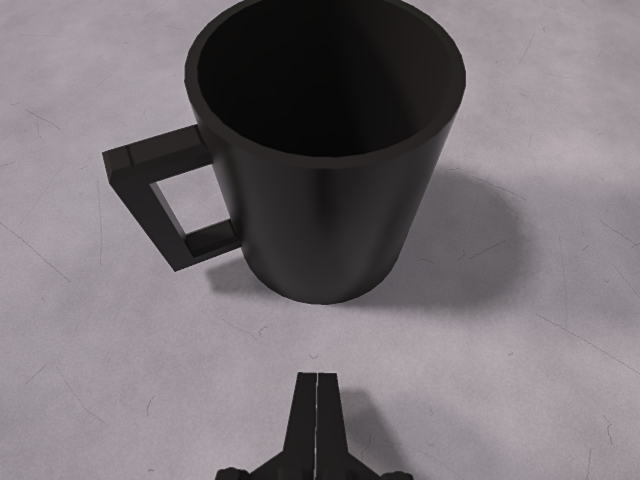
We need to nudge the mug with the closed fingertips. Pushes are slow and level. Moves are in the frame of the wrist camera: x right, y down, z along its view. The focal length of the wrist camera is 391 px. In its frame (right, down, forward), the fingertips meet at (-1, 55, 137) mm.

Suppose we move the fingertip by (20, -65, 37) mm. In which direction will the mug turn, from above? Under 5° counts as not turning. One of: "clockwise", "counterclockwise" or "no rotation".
counterclockwise

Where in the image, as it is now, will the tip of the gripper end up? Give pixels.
(362, 216)

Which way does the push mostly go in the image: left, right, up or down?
up

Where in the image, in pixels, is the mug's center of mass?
(308, 182)

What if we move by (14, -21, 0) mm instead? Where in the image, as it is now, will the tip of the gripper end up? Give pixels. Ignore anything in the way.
(355, 336)

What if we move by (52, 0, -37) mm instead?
(516, 453)

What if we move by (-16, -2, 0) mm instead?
(270, 388)
